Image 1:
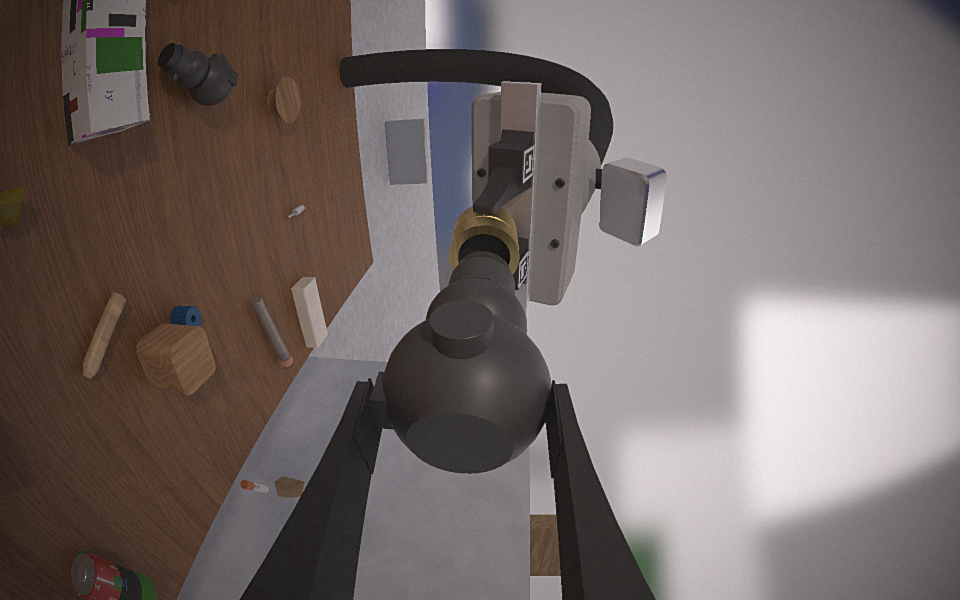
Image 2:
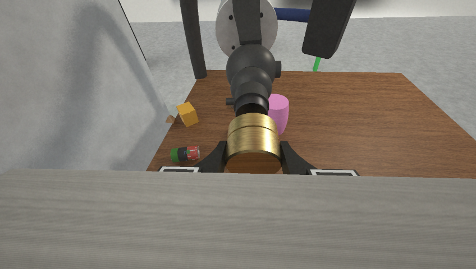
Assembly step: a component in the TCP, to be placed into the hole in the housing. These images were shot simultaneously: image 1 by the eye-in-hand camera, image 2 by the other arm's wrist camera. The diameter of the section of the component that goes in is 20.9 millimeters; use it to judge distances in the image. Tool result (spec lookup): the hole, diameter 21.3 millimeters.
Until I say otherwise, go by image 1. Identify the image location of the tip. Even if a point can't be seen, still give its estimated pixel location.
(483, 274)

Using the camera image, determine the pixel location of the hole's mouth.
(484, 257)

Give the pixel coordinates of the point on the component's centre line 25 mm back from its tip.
(478, 314)

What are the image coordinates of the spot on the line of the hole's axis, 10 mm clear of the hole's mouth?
(483, 270)

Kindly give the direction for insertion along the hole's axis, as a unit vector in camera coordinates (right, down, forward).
[0.00, -0.57, 0.82]

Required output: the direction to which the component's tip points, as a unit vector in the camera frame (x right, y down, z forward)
[0.05, -0.56, 0.82]

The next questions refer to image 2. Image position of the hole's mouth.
(252, 130)

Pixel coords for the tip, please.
(251, 115)

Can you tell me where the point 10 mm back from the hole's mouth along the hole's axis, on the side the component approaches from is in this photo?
(252, 118)

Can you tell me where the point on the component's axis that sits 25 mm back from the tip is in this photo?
(251, 93)

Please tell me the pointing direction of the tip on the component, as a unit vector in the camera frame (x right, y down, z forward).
[-0.05, 0.74, -0.67]

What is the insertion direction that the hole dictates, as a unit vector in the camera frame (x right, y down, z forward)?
[-0.04, 0.77, -0.63]

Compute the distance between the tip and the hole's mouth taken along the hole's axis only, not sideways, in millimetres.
12.5

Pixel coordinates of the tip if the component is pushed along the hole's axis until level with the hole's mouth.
(251, 130)

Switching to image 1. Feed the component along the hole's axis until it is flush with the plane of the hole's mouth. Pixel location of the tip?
(484, 258)

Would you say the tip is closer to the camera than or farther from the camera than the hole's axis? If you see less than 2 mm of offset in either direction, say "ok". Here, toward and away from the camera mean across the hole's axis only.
ok

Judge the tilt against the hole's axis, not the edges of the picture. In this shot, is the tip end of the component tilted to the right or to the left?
It's tilted to the right.

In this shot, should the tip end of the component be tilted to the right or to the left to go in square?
It should be tilted to the left.
